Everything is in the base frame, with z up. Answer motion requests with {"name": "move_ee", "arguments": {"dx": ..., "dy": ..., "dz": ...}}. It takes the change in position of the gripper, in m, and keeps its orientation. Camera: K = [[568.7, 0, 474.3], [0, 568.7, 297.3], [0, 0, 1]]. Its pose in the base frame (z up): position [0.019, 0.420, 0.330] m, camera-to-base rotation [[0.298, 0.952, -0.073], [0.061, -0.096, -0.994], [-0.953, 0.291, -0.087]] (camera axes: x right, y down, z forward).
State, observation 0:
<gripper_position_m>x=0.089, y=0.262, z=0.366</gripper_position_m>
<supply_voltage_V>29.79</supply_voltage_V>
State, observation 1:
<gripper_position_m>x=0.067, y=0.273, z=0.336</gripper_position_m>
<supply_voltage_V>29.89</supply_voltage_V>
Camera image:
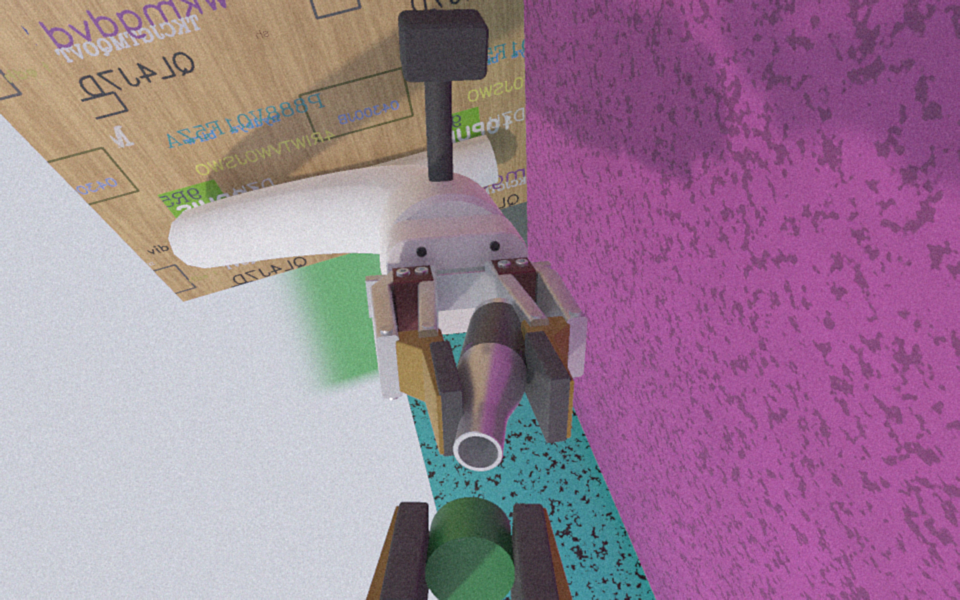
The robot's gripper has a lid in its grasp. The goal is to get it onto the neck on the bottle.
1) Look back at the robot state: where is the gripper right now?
x=0.067, y=0.273, z=0.336

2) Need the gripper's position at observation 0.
x=0.089, y=0.262, z=0.366

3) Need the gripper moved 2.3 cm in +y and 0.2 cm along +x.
{"name": "move_ee", "arguments": {"dx": 0.002, "dy": 0.023, "dz": 0.000}}

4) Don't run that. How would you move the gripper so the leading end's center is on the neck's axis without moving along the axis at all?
{"name": "move_ee", "arguments": {"dx": -0.002, "dy": 0.001, "dz": 0.001}}
